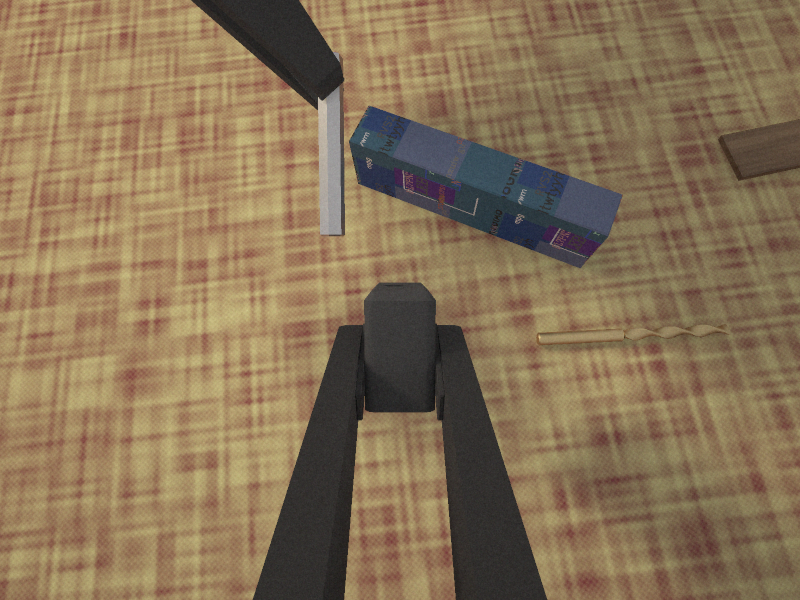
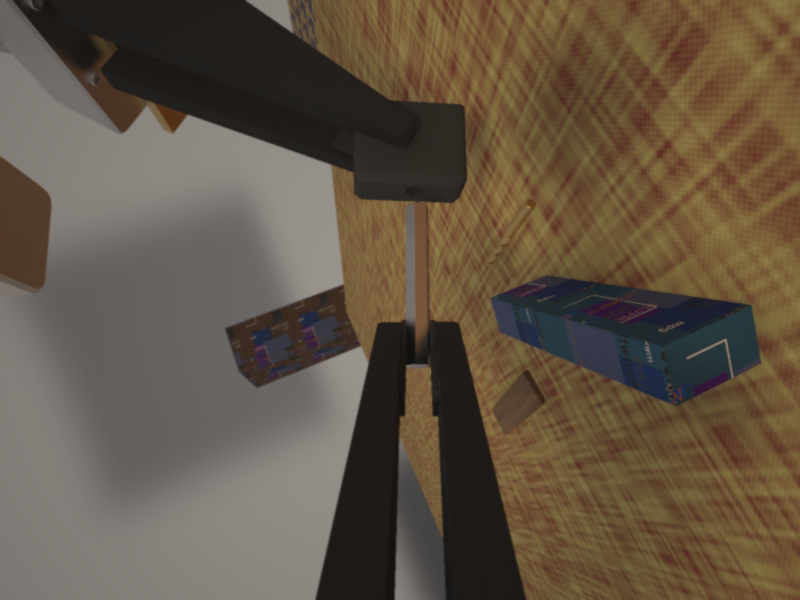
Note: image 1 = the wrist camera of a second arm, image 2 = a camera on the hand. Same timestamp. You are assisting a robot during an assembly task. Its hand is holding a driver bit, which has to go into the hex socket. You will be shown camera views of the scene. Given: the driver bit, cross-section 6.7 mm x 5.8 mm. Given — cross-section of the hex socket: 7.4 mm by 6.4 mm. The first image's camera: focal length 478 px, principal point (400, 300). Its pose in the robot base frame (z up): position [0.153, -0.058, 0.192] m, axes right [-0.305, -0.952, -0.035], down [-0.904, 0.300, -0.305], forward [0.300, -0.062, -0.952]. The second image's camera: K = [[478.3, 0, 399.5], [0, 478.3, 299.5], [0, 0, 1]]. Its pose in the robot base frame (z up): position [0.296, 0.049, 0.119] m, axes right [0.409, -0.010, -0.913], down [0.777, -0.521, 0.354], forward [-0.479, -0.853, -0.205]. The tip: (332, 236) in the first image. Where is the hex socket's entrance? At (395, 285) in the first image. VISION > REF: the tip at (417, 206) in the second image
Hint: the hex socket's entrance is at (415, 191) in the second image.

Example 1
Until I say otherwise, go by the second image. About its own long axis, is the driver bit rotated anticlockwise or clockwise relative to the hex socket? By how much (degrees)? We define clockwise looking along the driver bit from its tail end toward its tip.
Anticlockwise, 19°
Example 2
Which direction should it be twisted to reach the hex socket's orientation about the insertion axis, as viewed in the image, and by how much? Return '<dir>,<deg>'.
clockwise,19
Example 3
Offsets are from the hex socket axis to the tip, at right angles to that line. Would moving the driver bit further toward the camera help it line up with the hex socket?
No
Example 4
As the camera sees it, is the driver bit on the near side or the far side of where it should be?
the near side
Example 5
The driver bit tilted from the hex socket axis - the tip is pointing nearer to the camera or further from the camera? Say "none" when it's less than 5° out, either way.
none
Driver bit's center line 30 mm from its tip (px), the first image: (331, 119)
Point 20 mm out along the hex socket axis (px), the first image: (395, 210)
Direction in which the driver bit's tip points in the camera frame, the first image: [0.00, 1.00, 0.10]
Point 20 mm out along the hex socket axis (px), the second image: (415, 249)
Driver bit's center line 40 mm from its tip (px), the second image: (418, 345)
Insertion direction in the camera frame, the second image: [0.00, -0.97, 0.25]
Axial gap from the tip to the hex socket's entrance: 13.2 mm
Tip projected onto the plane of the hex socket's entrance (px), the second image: (416, 164)
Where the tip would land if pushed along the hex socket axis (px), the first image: (333, 285)
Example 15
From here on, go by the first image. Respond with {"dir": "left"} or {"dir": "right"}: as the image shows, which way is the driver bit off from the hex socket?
{"dir": "left"}
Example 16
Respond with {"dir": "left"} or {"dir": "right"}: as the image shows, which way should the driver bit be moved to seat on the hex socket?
{"dir": "right"}
